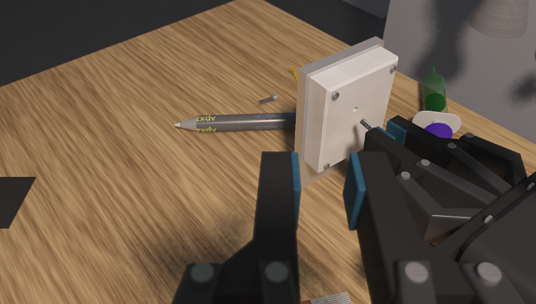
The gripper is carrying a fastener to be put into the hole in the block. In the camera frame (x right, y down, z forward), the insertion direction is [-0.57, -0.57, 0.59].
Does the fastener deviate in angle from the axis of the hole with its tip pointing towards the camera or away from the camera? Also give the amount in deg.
Hard to tell from this view: somewhere between 10° towards and 25° away. A closer look or another angle would help.
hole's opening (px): (355, 109)
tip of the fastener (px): (362, 120)
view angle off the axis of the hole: 59°
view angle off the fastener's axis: 64°
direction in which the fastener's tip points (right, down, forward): [-0.57, -0.64, 0.52]
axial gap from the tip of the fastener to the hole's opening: 10.4 mm
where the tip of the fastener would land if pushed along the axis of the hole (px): (350, 112)
